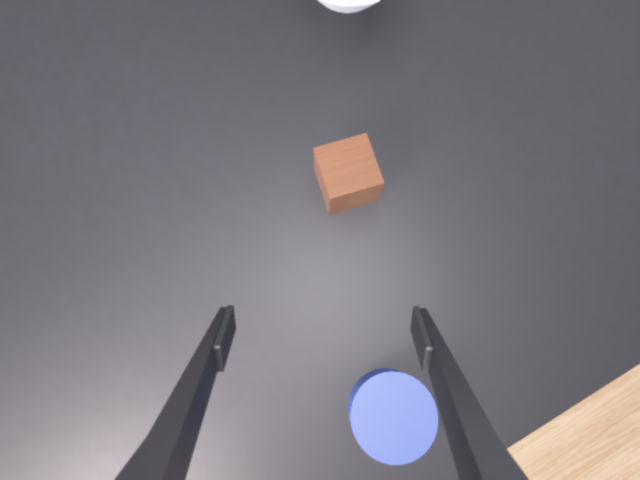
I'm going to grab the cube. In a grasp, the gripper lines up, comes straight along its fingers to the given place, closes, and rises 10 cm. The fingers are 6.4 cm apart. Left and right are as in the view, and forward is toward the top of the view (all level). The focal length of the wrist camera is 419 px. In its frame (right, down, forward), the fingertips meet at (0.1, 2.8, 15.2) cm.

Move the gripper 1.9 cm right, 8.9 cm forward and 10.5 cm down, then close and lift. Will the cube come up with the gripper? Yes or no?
No

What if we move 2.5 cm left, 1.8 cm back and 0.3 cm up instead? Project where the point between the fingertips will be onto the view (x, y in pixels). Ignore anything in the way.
(251, 370)

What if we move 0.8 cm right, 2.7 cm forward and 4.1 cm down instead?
(340, 264)

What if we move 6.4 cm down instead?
(322, 322)

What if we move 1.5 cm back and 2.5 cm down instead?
(323, 355)

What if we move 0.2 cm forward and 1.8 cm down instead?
(323, 314)

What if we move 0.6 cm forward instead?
(321, 299)

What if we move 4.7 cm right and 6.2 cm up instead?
(538, 303)
